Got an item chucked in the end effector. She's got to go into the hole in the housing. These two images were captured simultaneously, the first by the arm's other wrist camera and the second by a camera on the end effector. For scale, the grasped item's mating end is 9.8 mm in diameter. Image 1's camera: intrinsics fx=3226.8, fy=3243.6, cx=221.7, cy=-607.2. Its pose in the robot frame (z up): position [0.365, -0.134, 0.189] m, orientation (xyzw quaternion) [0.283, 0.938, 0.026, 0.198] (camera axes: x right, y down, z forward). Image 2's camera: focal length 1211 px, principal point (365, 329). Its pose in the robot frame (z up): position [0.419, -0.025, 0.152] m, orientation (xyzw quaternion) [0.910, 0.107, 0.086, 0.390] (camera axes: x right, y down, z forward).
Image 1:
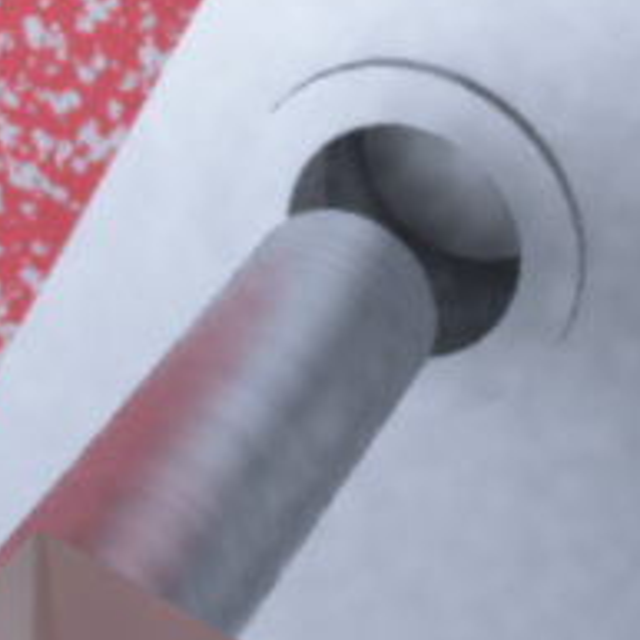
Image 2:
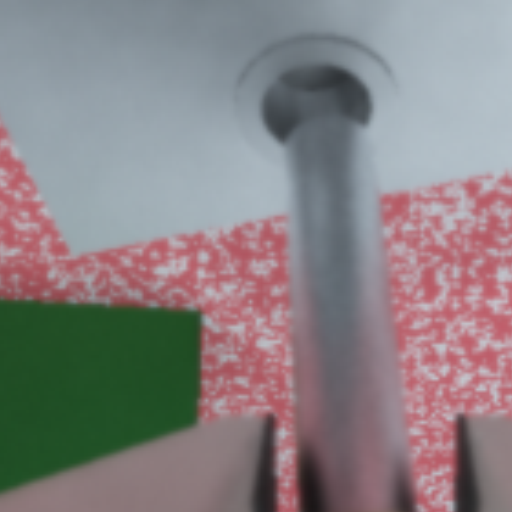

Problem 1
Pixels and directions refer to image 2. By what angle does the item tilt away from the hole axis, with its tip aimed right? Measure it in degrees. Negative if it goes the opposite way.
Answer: 0

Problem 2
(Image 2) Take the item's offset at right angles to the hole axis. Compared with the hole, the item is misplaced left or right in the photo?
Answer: Right

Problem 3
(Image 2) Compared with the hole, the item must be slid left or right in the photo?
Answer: Left

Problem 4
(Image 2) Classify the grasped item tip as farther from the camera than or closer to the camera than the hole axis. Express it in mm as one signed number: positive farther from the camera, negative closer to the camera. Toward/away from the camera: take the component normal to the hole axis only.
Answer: 0.4
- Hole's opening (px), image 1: (402, 241)
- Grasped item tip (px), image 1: (340, 306)
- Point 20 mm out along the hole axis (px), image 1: (267, 420)
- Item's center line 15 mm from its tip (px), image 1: (231, 448)
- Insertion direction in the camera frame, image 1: [0.36, -0.16, 0.92]
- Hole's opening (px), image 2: (317, 110)
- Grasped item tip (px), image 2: (329, 152)
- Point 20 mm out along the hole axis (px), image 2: (326, 230)
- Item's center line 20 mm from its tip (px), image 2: (339, 281)
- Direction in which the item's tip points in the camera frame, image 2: [-0.07, -0.73, 0.68]
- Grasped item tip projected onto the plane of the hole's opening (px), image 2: (326, 112)
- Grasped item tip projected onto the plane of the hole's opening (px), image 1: (384, 248)

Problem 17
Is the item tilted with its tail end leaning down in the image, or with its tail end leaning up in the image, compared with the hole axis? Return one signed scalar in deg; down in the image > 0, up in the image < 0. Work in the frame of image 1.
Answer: 0

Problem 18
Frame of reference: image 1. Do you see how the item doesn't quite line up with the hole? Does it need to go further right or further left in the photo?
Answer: It needs to go further right.

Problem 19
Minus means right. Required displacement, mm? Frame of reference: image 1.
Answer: -1.0 mm

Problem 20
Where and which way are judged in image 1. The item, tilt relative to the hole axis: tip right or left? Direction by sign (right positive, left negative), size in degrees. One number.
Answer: 0
